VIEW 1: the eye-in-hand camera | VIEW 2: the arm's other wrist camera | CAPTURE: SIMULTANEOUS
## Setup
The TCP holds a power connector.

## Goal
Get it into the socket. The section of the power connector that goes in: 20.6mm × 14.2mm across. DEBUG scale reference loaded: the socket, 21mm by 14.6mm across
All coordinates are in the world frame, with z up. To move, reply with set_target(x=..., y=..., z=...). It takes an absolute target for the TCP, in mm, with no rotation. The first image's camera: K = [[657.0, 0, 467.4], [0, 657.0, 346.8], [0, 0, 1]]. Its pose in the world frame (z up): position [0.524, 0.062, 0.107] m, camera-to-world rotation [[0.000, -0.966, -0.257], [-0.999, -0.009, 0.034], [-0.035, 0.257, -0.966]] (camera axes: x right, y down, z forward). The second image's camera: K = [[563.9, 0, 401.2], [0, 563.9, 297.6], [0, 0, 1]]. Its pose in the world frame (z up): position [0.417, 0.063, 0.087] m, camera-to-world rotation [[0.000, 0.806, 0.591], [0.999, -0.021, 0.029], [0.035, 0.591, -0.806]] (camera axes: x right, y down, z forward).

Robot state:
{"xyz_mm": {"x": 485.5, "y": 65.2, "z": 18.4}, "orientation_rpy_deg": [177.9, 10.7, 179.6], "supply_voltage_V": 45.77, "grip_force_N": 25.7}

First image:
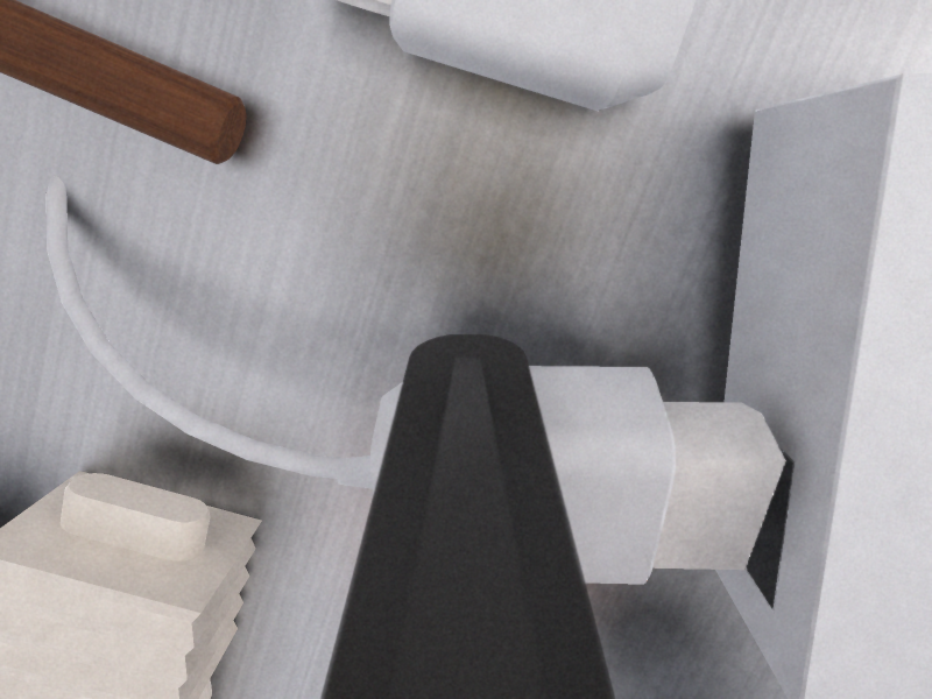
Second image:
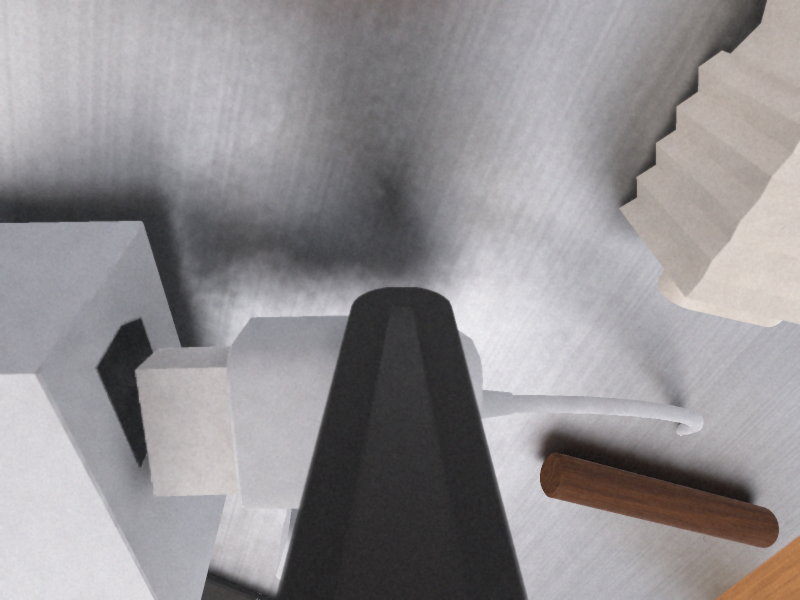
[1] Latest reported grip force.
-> 25.7 N

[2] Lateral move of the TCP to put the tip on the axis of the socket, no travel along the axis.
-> set_target(x=480.2, y=65.2, z=17.6)
